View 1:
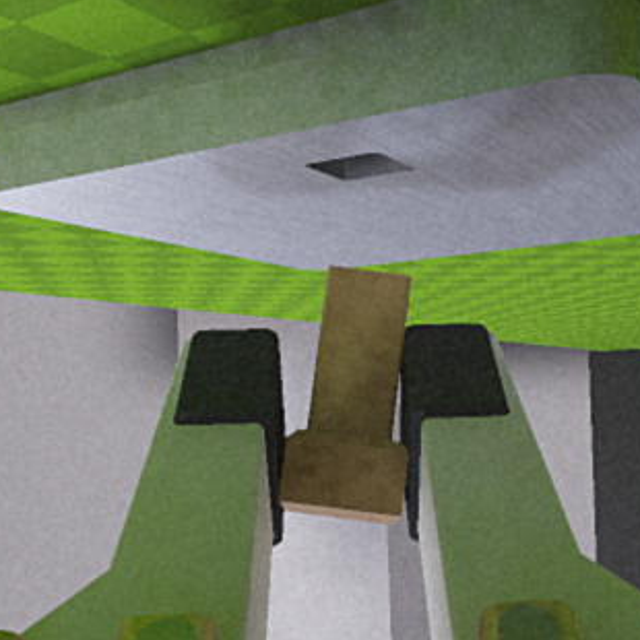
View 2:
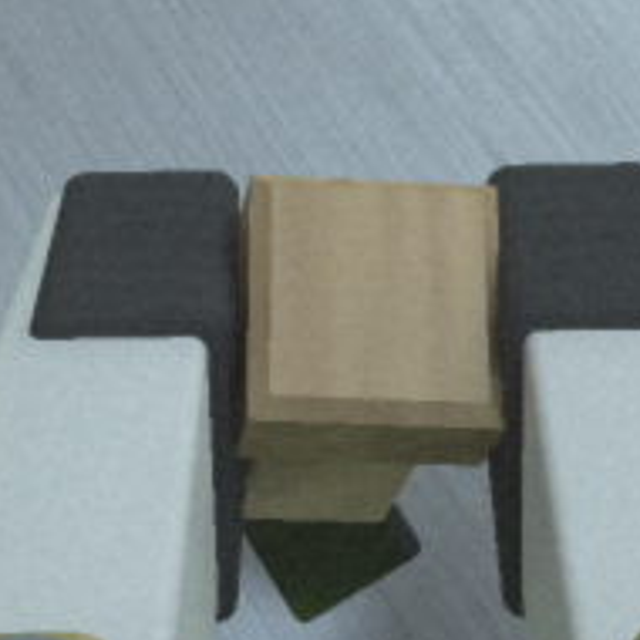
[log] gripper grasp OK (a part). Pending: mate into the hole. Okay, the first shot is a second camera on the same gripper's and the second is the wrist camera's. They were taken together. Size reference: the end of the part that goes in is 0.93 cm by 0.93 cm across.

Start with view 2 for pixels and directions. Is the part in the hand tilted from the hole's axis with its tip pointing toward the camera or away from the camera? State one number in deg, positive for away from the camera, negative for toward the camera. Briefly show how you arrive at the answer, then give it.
Tip at (309, 443)
20 mm back along its center line: (358, 338)
If it were straight, that would be at (297, 306)
The difference has a component of 34.5 px toward the camera
At about 17.29 px/mm, that's 34.5 / 17.29 = 2.0 mm
Its back end leans asin(2.0 / 20) = 6° that way, so its tip points away from the camera
=> 6
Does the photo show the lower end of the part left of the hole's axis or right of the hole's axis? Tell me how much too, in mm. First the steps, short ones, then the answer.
Tip at (309, 443), hole at (325, 527)
Gap along the axis ≈ 12.8 mm
Pushed straight in, it lands at (316, 515)
Its miss has a component of 8.0 px left
Scale that way ≈ 15.28 px/mm
Offset = 8.0 / 15.28 = 0.5 mm
=> left, 0.5 mm
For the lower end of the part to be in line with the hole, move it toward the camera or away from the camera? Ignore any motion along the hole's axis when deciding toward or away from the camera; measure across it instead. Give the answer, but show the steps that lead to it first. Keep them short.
View 2: tip at (309, 443), hole at (325, 527)
View 1: tip at (368, 279), hole at (360, 167)
Let g be the gap along the axis, d the offset away from view 2's camera, and s the offset to the right in view 2
s ≈ -0.5 mm
In view 2 it looks 5.0 mm out along the axis: 0.33 g + 0.94 d = 5.0
In view 1 it looks 12.6 mm out along the axis: 0.97 g + 0.25 d + 0.01 s = 12.6
Solving: g = 12.8 mm, d = 0.8 mm
=> toward
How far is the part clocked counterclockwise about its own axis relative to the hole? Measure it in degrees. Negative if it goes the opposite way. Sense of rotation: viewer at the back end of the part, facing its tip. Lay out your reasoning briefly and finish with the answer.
Across its tip, its midline runs from (233, 441) to (385, 446)
Matched to the hole, that would run from (243, 480) to (374, 408)
So it's rolled about 31° clockwise
=> -31
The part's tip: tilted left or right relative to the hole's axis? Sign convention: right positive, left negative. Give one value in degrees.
-9
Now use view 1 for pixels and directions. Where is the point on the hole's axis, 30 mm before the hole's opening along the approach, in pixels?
(369, 430)
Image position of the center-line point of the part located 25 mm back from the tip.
(341, 497)
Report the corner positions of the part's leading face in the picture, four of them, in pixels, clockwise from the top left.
(328, 264), (412, 276), (406, 293), (329, 283)
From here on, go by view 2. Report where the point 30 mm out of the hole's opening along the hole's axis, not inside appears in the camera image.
(310, 341)
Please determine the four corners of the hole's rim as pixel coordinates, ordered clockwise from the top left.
(225, 504), (349, 431), (426, 550), (300, 628)
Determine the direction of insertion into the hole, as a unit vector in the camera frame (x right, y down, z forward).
[0.02, 0.55, 0.83]
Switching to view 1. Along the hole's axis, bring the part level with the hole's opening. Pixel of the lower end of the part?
(365, 168)
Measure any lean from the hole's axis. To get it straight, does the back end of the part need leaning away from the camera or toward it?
Away from the camera
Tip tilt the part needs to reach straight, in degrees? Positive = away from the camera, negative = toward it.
-5°
